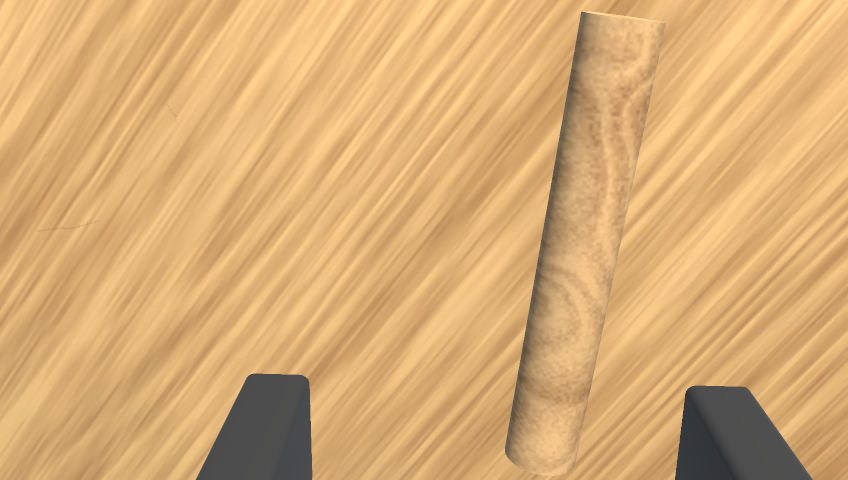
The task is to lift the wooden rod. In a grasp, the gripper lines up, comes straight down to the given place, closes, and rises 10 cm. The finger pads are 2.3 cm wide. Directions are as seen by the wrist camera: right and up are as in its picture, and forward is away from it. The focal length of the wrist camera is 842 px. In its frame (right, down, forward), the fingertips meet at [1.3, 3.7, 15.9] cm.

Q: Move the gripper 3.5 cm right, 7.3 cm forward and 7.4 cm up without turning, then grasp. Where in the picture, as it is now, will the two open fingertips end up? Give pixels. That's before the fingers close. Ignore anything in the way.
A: [473, 102] and [725, 107]

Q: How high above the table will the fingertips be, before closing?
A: 0.9 cm

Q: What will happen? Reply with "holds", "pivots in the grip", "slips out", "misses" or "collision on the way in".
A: holds

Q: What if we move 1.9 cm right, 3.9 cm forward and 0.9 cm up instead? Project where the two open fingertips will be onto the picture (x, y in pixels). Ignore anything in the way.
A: [414, 353] and [708, 361]

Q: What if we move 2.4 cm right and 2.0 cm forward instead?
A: [438, 407] and [764, 416]

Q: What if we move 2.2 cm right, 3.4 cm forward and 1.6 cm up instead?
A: [428, 326] and [731, 334]
